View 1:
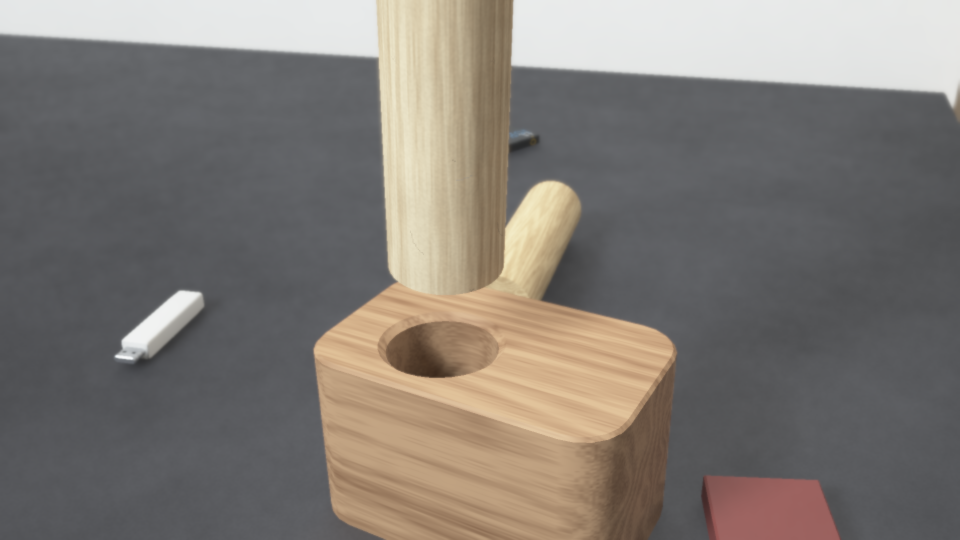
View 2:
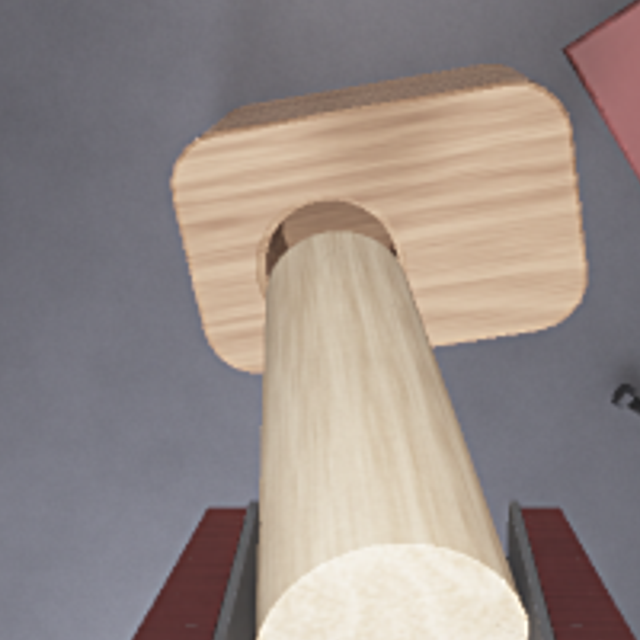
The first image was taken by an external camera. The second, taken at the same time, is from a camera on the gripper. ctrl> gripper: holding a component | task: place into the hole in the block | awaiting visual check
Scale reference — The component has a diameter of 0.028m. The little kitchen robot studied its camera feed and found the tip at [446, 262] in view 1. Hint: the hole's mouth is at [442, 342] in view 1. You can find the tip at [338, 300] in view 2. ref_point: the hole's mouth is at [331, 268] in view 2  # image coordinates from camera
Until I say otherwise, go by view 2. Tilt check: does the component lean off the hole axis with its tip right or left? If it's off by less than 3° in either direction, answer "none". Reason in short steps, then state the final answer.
Tip at [338, 300]
50 mm back along its center line: [357, 423]
If it were straight, that would be at [323, 403]
The difference has a component of 37.3 px right
At about 6.84 px/mm, that's 37.3 / 6.84 = 5.5 mm
Its tail end leans asin(5.5 / 50) = 6° that way, so its tip points left
Final answer: Left

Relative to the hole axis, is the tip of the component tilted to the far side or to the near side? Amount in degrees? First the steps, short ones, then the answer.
Tip at [338, 300]
50 mm back along its center line: [357, 423]
If it were straight, that would be at [323, 403]
The difference has a component of 16.1 px to the far side
At about 6.29 px/mm, that's 16.1 / 6.29 = 2.6 mm
Its tail end leans asin(2.6 / 50) = 3° that way, so its tip points to the near side
Final answer: 3° to the near side
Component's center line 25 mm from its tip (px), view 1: [445, 169]
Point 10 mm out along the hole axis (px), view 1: [440, 308]
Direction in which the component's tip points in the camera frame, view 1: [-0.02, 0.84, 0.54]
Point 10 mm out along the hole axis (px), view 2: [329, 281]
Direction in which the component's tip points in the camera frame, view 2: [-0.10, -0.38, 0.92]
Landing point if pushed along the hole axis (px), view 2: [343, 268]
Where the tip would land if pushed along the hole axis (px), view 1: [449, 345]
